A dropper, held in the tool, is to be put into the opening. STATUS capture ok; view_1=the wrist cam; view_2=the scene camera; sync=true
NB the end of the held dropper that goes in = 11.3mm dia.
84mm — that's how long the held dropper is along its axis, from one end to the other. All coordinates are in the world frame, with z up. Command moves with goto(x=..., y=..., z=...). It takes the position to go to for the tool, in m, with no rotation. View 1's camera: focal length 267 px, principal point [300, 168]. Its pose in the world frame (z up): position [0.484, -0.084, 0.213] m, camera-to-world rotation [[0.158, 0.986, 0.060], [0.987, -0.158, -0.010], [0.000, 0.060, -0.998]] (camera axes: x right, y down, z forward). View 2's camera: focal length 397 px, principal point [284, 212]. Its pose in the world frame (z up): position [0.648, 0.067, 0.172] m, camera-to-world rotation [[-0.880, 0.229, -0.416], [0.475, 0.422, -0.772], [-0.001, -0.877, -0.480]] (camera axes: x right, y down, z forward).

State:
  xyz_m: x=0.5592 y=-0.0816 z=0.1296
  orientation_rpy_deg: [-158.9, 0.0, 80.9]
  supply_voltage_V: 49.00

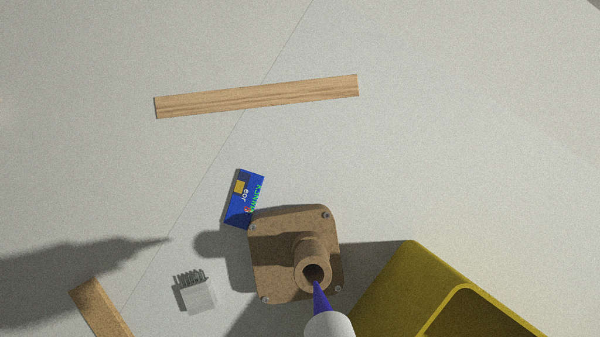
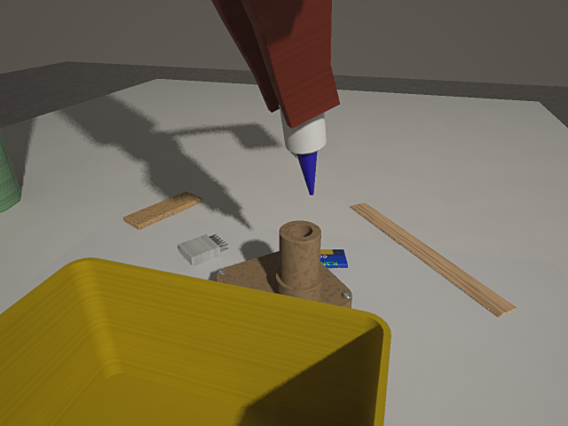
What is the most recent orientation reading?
[-158.9, 0.0, 80.9]
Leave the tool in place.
goto(x=0.5592, y=-0.0816, z=0.1296)
